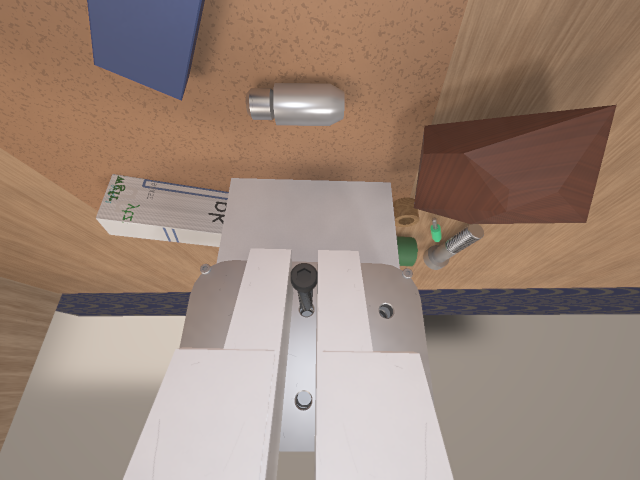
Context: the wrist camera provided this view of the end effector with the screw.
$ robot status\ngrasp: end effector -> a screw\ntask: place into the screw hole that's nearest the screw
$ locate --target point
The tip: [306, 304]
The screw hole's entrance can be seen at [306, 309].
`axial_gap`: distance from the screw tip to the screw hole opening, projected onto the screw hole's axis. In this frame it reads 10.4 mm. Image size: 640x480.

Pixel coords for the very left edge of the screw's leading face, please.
[299, 304]
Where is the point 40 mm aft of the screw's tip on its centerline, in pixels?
[304, 277]
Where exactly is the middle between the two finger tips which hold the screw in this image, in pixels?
[304, 273]
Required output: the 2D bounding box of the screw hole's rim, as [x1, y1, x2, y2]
[299, 302, 313, 316]
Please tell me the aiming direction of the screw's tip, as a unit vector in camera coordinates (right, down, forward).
[-0.03, 0.42, 0.91]
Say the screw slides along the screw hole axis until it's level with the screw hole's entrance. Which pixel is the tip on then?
[306, 309]
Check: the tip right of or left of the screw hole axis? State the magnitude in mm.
0.0 mm
